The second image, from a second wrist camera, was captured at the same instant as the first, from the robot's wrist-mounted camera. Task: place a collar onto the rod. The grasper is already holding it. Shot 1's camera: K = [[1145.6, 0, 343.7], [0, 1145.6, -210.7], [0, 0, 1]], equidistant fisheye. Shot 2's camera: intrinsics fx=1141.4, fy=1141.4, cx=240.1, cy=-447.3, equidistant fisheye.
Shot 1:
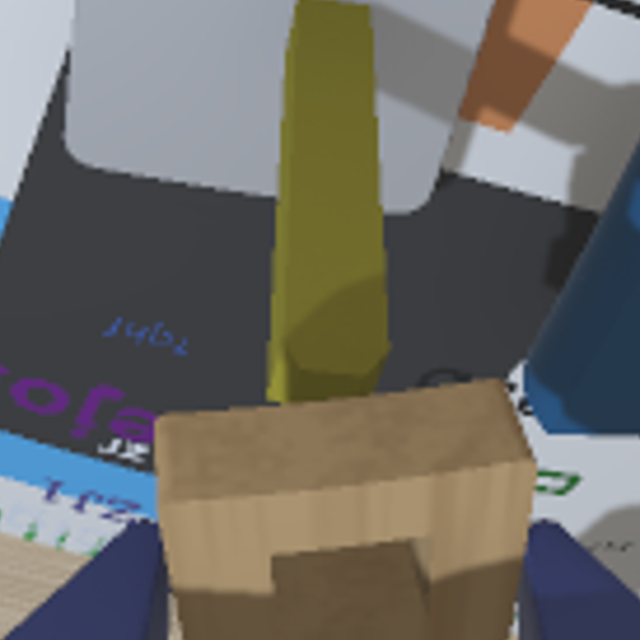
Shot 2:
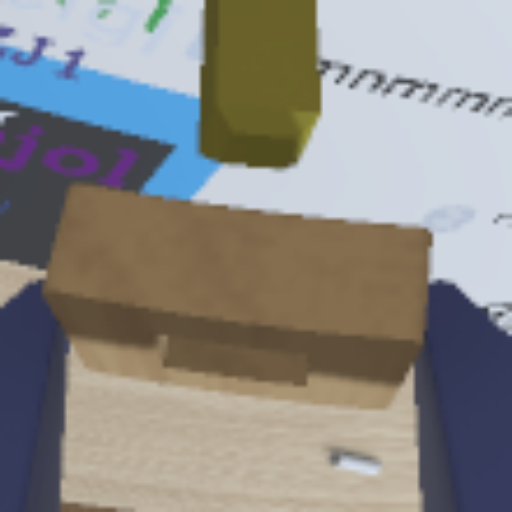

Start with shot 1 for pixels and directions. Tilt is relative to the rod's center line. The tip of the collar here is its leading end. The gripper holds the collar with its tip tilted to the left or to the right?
The tip is tilted to the left.

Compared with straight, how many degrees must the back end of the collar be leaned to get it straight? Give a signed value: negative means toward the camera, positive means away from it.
+7°

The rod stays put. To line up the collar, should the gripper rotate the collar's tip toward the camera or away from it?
Rotate the tip 7° toward the camera.

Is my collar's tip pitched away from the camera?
Yes.

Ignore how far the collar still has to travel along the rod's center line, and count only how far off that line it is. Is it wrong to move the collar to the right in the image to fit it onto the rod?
Yes

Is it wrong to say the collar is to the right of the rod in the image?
No

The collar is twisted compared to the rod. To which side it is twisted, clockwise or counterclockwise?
Counterclockwise

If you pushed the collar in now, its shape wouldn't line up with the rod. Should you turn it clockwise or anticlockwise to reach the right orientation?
Turn it clockwise.

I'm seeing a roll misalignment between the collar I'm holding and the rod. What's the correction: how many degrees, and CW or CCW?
11° CW
